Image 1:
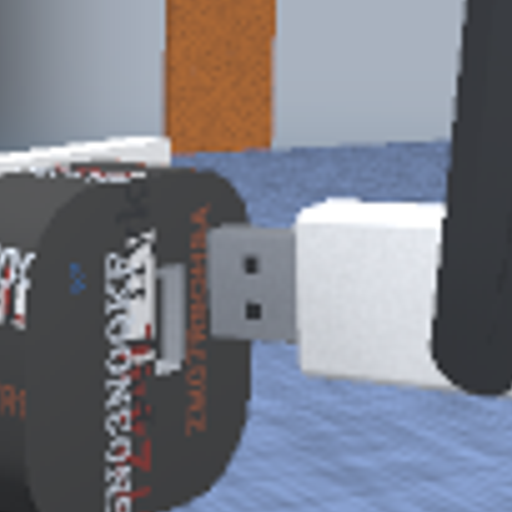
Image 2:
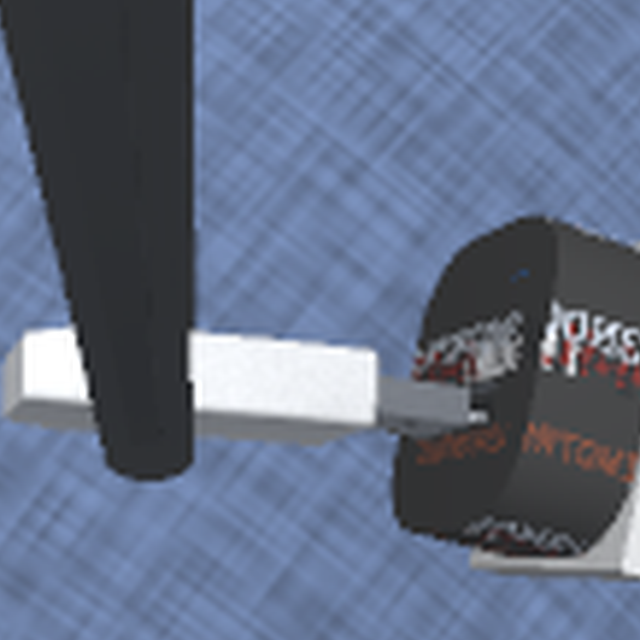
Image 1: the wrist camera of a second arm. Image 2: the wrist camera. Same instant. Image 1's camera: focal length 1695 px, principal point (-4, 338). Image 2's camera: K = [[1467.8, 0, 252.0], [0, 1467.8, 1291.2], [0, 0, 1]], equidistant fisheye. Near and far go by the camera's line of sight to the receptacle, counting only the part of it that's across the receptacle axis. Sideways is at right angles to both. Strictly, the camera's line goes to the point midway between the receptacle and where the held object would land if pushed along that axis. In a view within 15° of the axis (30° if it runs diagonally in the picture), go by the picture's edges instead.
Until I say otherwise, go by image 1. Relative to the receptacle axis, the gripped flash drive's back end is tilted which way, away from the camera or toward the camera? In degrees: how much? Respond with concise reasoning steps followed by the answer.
If it were straight, the gripped flash drive would be seen about 54° from end-on
It's seen about 61° from end-on
Its back end leans 61 - 54 = 7° away from the camera, so its tip points toward the camera
Answer: away, 7°
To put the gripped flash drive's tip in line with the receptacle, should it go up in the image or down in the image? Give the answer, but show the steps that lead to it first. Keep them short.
Tip at (217, 280), receptacle at (169, 319)
Gap along the axis ≈ 4.5 mm
Pushed straight in, it lands at (186, 275)
Its miss has a component of 45.8 px up in the image
Scale that way ≈ 8.76 px/mm
Offset = 45.8 / 8.76 = 5.2 mm
Answer: down
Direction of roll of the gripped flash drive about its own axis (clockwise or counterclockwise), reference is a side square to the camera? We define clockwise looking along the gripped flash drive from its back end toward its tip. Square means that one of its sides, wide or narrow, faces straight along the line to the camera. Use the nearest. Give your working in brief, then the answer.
Across its tip, its midline runs from (215, 227) to (219, 332)
Square to the camera, that would run from (221, 227) to (213, 333)
So it's rolled about 14° counterclockwise
Answer: counterclockwise
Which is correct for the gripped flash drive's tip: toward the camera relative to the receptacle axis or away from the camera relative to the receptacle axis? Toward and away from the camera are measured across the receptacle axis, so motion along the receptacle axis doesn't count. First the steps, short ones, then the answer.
Image 1: tip at (217, 280), receptacle at (169, 319)
Image 2: tip at (447, 413), receptacle at (471, 404)
Let g be the gap along the axis, d the offset away from image 1's camera, and s the offset downward in image 1
s ≈ -5.2 mm
In image 1 it looks 4.6 mm out along the axis: 0.79 g + 0.61 d + 0.01 s = 4.6
In image 2 it looks 1.9 mm across the axis (down is positive): 1.0 d - 0.04 s = 1.9
Solving: g = 4.6 mm, d = 1.7 mm
Answer: away
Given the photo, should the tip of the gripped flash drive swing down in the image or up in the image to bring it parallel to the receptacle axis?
up
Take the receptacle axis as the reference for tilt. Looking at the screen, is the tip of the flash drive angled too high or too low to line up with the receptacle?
Too low
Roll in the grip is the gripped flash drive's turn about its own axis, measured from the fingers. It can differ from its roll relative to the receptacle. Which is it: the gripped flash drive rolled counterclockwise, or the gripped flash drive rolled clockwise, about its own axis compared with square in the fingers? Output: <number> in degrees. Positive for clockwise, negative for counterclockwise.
25
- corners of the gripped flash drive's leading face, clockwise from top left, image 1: (205, 231), (225, 224), (228, 327), (209, 336)
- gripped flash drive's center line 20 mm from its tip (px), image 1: (381, 292)
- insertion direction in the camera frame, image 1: [-0.71, -0.15, 0.69]
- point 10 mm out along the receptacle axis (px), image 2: (393, 382)
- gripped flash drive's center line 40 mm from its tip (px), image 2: (98, 380)
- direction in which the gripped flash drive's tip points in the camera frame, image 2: [0.95, -0.09, 0.29]
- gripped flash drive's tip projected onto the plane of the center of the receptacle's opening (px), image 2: (483, 423)
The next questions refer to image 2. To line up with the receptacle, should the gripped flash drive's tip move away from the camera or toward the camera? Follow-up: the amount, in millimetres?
away, 5.2 mm
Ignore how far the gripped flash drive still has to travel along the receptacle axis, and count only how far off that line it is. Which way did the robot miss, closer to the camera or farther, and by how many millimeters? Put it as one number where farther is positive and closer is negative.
-5.2 mm
